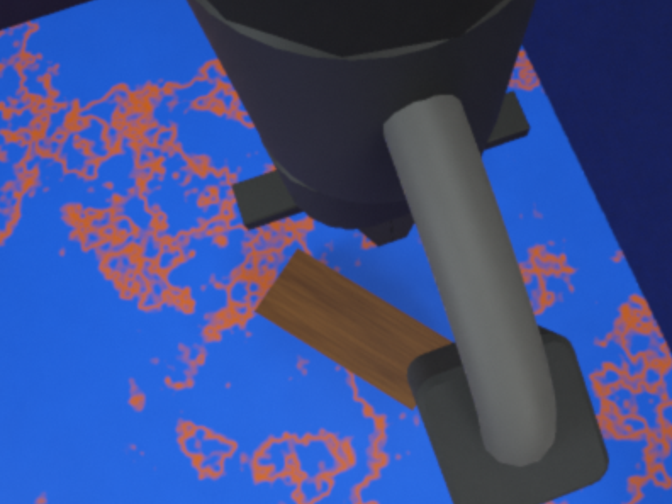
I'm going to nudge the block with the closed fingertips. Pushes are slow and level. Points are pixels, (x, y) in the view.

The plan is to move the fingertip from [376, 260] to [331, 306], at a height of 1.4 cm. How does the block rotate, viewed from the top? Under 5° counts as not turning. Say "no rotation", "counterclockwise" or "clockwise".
counterclockwise
